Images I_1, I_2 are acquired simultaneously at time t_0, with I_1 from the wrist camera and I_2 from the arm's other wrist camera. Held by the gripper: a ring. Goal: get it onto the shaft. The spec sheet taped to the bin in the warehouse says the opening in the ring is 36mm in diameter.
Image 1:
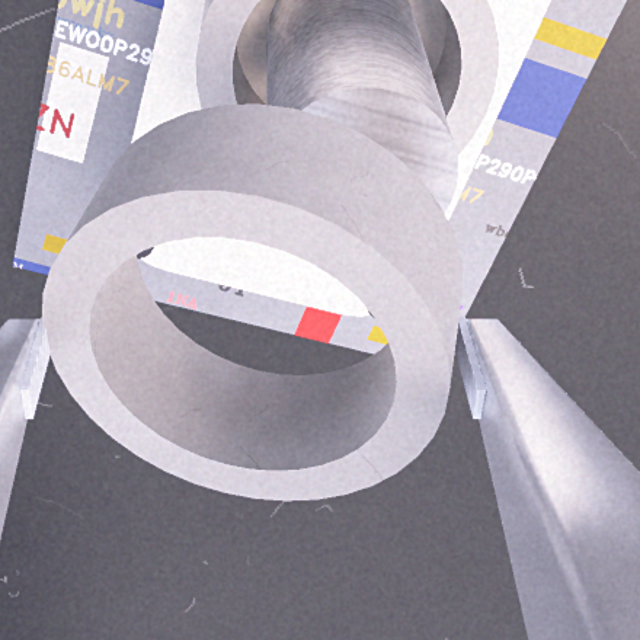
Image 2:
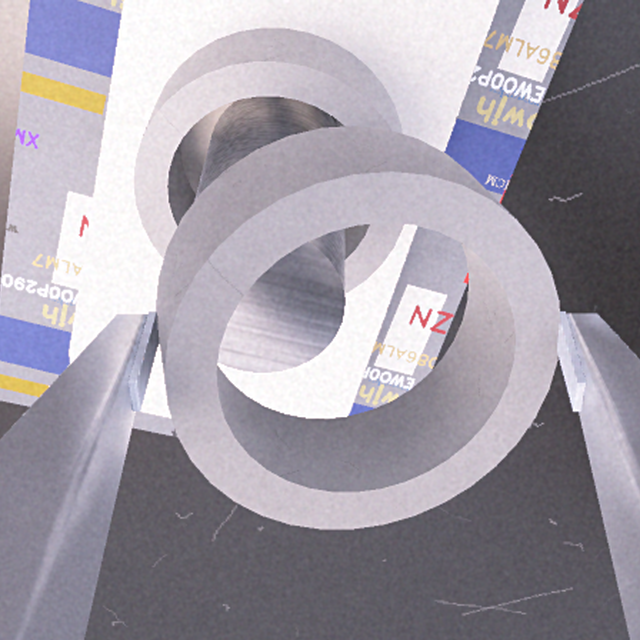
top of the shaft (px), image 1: (361, 178)
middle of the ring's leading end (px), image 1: (272, 271)
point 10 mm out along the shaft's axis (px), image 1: (367, 217)
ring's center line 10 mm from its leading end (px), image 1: (254, 323)
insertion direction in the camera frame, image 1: [0.01, -0.61, 0.80]
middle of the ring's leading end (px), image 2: (338, 302)
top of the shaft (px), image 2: (259, 303)
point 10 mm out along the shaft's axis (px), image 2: (254, 342)
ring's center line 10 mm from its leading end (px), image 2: (356, 337)
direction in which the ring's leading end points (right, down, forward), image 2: [-0.23, -0.47, 0.85]
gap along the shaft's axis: 11.2 mm
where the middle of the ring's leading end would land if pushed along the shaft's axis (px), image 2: (338, 259)
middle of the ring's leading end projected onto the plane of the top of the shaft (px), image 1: (272, 226)
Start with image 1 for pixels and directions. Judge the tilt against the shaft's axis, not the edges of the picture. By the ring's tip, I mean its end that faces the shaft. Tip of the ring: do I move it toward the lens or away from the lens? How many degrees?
Away from the lens, 5°
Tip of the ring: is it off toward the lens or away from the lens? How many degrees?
Toward the lens, 5°
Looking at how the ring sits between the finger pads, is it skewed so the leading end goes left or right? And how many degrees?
13° right
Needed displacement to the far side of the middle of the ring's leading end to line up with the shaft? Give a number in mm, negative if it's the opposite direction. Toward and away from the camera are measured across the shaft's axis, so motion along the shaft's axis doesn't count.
-6.1
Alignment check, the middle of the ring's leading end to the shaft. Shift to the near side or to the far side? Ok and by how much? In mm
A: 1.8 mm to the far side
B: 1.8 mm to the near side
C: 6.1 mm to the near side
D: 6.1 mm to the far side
C
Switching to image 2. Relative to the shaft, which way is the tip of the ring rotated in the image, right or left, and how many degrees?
Left, 12 degrees
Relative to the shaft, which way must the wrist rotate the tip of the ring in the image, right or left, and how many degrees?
Right, 12 degrees
